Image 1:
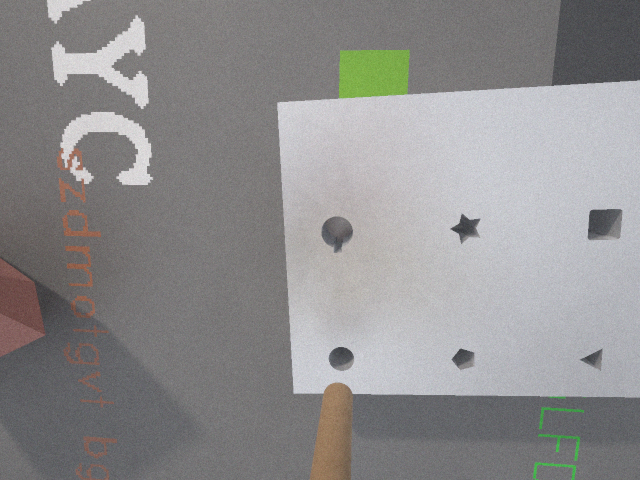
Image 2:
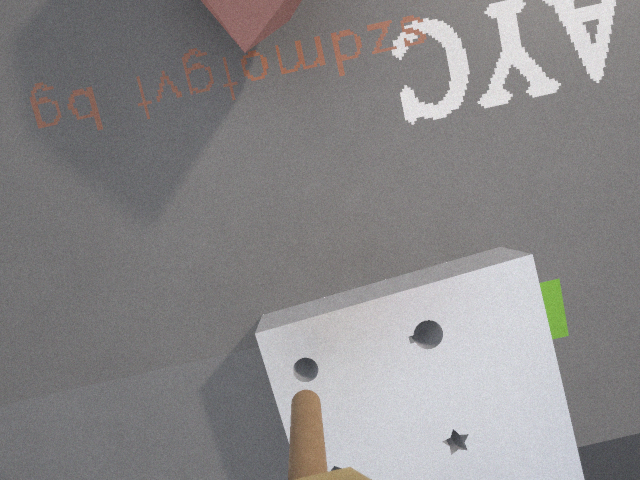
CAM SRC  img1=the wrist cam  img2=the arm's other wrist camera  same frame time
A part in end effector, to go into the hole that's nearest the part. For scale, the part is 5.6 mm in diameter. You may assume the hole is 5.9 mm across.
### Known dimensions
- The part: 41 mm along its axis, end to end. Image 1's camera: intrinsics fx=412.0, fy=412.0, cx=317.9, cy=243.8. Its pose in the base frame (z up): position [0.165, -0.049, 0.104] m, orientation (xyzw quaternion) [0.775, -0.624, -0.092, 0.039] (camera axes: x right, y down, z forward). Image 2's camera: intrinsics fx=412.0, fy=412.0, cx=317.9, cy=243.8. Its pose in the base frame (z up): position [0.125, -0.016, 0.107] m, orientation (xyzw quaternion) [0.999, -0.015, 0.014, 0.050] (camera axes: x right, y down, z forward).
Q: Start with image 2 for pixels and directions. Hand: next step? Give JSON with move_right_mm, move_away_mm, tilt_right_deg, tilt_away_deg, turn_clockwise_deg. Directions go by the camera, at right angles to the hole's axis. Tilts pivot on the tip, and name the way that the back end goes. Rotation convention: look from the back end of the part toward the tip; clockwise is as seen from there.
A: {"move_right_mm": -0.1, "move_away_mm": 0.0, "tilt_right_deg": -1, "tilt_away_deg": 0, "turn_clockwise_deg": 0}
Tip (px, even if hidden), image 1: (338,394)
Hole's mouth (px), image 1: (341,359)
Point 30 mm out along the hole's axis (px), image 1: (333,444)
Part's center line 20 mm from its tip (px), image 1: (331,467)
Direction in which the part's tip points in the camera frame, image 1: [0.10, -0.16, 0.98]
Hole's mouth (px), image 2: (305,369)
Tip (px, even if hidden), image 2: (305,402)
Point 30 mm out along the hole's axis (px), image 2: (305,447)
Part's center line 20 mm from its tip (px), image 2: (307,468)
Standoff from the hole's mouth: 15.5 mm
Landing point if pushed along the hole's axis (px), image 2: (305,369)
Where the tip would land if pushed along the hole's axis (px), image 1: (341,358)
